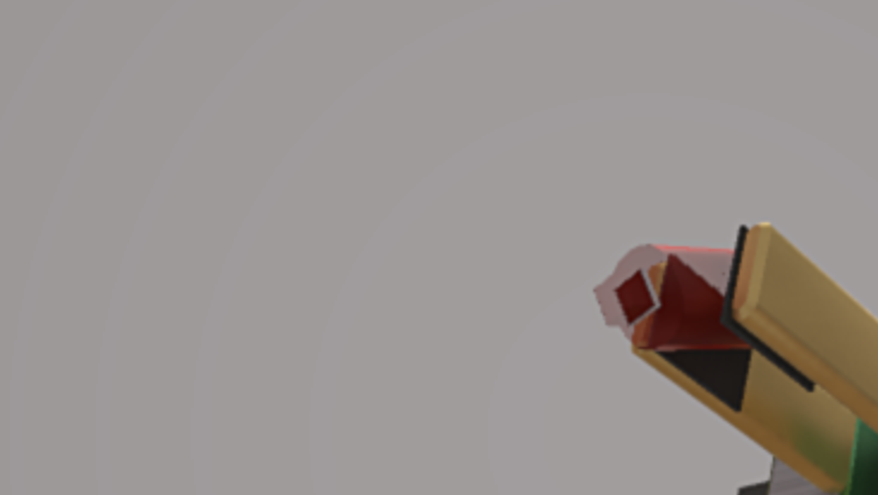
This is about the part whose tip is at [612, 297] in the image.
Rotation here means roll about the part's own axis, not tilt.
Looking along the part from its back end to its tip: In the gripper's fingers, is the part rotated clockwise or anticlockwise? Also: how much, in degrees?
clockwise, 14°
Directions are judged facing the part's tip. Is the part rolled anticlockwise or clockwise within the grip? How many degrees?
anticlockwise, 14°
